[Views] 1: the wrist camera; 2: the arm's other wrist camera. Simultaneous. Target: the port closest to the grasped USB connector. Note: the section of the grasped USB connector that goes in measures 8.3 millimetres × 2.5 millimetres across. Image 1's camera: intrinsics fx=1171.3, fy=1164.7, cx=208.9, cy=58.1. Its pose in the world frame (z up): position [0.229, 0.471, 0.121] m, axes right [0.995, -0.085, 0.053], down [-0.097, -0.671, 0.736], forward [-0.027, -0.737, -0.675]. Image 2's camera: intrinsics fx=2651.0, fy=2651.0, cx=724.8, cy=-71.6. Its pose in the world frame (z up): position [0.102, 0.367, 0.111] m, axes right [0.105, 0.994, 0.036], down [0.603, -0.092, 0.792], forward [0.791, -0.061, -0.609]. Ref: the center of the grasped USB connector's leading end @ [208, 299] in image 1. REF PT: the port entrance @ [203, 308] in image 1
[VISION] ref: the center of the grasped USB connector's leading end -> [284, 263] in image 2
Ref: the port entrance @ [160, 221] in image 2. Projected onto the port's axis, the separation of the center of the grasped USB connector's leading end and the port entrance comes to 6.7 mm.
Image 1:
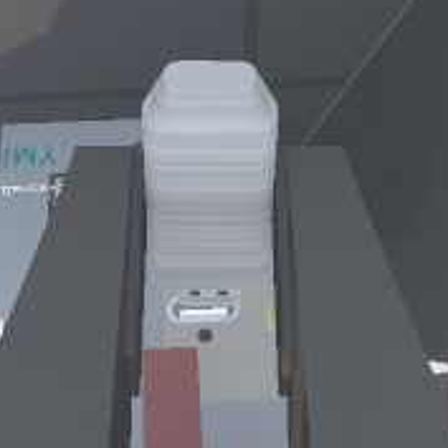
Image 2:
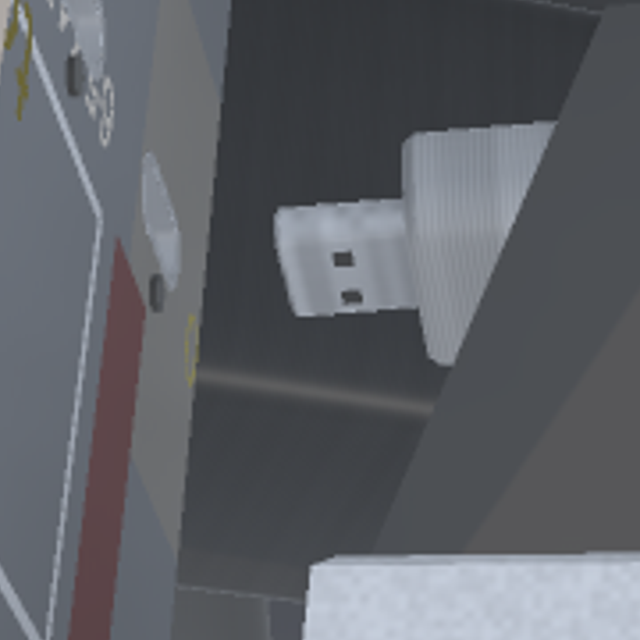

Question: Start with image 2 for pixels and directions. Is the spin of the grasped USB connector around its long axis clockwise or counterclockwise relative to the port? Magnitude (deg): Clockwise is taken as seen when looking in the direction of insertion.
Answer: Clockwise, 3.0°

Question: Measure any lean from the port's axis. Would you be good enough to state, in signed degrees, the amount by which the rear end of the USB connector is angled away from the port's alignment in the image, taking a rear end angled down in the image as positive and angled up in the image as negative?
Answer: -2.6°

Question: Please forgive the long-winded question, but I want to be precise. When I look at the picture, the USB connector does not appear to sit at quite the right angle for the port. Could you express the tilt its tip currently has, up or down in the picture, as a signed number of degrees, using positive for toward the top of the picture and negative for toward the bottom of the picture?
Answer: -2.6°

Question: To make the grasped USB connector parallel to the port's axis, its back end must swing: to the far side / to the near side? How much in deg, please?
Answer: Near side, 1.9°

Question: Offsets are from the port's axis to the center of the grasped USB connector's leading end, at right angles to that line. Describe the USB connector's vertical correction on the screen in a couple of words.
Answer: Move it up

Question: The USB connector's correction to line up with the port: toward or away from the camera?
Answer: Away

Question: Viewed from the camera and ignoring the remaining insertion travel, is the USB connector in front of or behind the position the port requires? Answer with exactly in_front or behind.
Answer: in_front
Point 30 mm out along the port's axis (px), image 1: [202, 181]
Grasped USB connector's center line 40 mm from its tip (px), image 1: [210, 94]
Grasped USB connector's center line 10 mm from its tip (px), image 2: [473, 247]
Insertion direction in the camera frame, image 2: [-1.00, 0.04, -0.01]
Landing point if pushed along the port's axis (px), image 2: [158, 269]
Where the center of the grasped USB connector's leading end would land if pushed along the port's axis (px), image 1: [208, 324]

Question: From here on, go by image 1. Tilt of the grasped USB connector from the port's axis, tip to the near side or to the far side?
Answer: Near side

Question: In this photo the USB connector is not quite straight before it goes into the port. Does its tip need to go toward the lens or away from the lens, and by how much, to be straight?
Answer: Away from the lens, 3.2°
